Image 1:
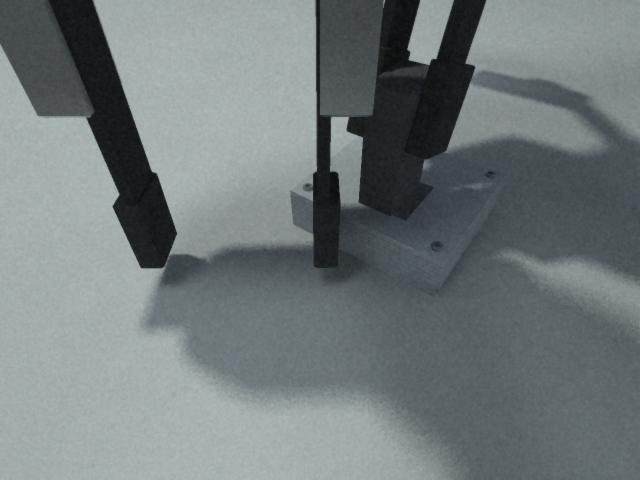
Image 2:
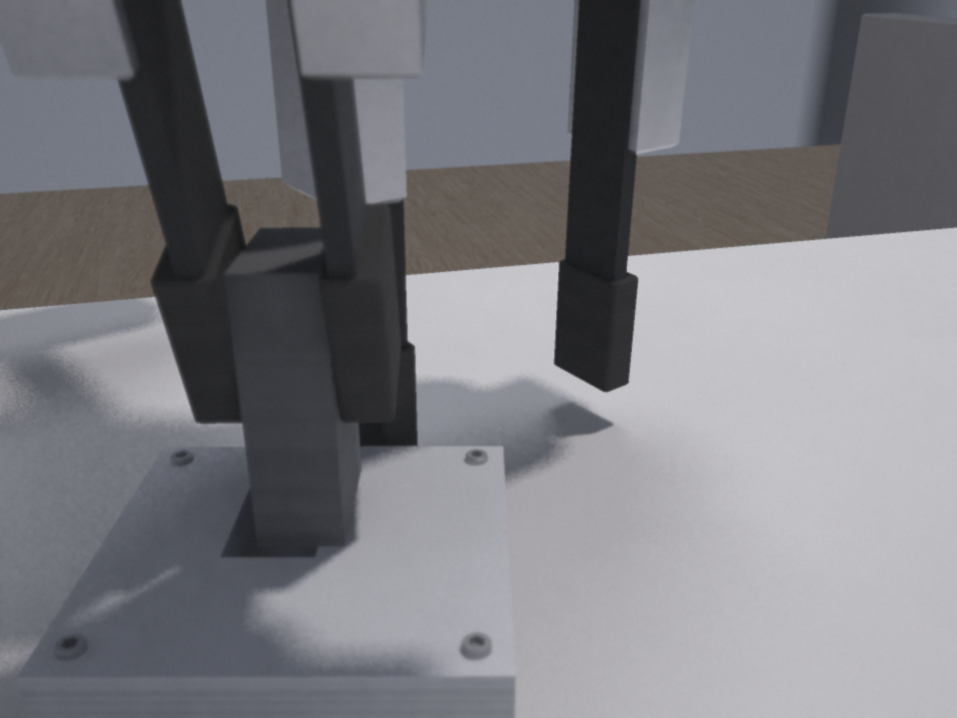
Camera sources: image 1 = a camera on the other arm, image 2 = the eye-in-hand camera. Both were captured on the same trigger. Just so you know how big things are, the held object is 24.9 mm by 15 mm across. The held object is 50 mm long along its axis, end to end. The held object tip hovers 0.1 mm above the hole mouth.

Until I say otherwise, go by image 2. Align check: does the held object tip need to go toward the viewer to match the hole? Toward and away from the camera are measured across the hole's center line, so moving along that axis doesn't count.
yes
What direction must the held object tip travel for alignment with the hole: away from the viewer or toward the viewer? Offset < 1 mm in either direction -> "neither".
neither
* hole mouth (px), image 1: (402, 196)
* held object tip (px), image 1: (389, 193)
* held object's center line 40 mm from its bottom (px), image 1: (402, 103)
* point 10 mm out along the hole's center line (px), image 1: (406, 176)
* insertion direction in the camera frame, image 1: [0.02, 0.70, 0.71]
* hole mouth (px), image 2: (282, 513)
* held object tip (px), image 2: (313, 506)
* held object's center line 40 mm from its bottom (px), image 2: (294, 304)
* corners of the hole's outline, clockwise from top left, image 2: (254, 475), (337, 475), (315, 557), (219, 557)
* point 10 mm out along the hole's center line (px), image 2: (277, 466)
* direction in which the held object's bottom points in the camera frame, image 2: [0.00, 0.91, 0.41]
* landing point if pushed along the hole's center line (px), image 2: (313, 507)
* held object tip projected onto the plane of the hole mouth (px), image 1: (389, 194)
